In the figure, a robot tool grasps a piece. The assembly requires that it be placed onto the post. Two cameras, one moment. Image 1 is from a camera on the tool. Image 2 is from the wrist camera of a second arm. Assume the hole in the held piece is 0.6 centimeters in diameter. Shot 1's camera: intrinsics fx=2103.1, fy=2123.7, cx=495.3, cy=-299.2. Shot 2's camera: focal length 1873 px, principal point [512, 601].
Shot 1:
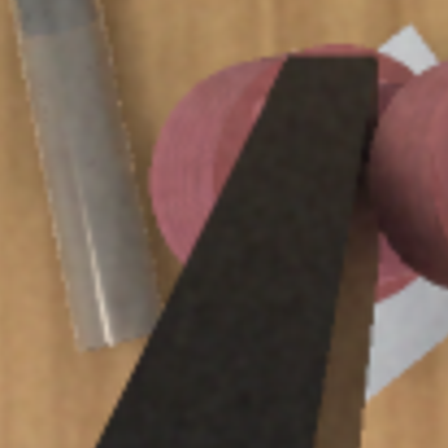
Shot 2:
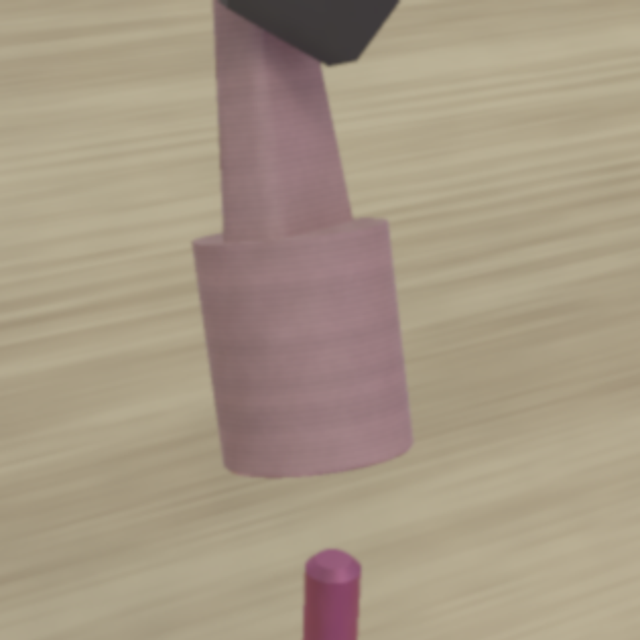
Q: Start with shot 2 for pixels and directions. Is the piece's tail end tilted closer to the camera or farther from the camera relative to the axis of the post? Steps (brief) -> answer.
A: If it were straight, the piece would be seen about 59° from end-on
It's seen about 79° from end-on
Its tail end leans 79 - 59 = 20° farther from the camera, so its leading end points closer to the camera
Final answer: Farther
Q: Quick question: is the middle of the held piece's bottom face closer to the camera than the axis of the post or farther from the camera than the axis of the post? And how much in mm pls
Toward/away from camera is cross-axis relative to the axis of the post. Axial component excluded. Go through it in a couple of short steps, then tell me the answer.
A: Leading end at [319, 455], post at [333, 558]
Gap along the axis ≈ 13.2 mm
Pushed straight on, it lands at [314, 575]
Its miss has a component of 17.1 px closer to the camera
Scale that way ≈ 5.9 px/mm
Offset = 17.1 / 5.9 = 2.9 mm
Final answer: Closer, 2.9 mm
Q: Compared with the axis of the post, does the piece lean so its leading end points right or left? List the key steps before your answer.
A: Leading end at [319, 455]
30 mm back along its center line: [275, 116]
If it were straight, that would be at [330, 140]
The difference has a component of 57.9 px left
At about 11.98 px/mm, that's 57.9 / 11.98 = 4.8 mm
Its tail end leans asin(4.8 / 30) = 9° that way, so its leading end points right
Final answer: Right
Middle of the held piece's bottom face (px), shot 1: [262, 177]
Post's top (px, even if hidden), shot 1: [302, 215]
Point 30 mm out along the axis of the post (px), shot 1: [258, 216]
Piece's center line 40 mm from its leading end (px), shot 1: [436, 173]
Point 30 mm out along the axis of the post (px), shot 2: [345, 274]
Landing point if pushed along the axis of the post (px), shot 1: [281, 179]
